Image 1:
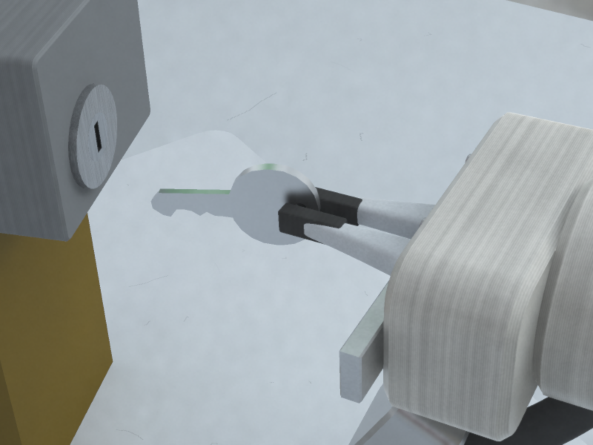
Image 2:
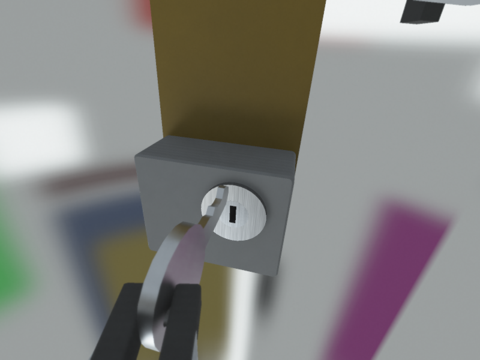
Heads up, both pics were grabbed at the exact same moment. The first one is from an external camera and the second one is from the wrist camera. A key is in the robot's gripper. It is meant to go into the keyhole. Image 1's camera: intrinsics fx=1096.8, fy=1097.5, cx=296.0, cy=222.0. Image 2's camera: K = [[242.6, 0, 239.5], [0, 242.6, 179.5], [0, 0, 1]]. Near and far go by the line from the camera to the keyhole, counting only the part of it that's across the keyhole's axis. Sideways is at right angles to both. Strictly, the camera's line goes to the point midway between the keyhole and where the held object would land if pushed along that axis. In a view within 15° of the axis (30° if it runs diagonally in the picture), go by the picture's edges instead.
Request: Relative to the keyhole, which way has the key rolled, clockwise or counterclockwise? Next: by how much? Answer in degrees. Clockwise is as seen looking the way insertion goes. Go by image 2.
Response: clockwise, 1°
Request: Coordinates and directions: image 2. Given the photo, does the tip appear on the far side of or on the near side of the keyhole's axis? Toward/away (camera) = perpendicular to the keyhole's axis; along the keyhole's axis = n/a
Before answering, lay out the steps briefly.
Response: Image 2: tip at (225, 189), keyhole at (232, 214)
Image 1: tip at (152, 202), keyhole at (97, 136)
Let g be the gap along the axis, d the offset away from image 2's camera, and s the offset to the right in image 2
s ≈ -7.2 mm
In image 2 it looks -7.4 mm out along the axis: 0.62 g + 0.79 d + 0.04 s = -7.4
In image 1 it looks 18.6 mm out along the axis: 0.93 g - 0.1 d - 0.36 s = 18.6
Solving: g = 15.0 mm, d = -20.8 mm
=> near side
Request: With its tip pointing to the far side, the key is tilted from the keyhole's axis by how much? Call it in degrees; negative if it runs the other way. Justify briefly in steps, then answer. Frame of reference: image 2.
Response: Tip at (225, 189)
50 mm back along its center line: (154, 327)
If it were straight, that would be at (154, 314)
The difference has a component of 13.8 px to the far side
At about 2.67 px/mm, that's 13.8 / 2.67 = 5.2 mm
Its back end leans asin(5.2 / 50) = 6° that way, so its tip points to the near side
=> -6
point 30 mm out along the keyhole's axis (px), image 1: (193, 147)
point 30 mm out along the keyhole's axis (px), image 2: (212, 262)
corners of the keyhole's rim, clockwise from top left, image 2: (229, 205), (236, 206), (235, 223), (229, 222)
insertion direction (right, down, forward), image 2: [0.22, -0.45, 0.87]
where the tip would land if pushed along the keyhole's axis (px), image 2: (235, 172)
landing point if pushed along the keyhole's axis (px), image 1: (107, 197)
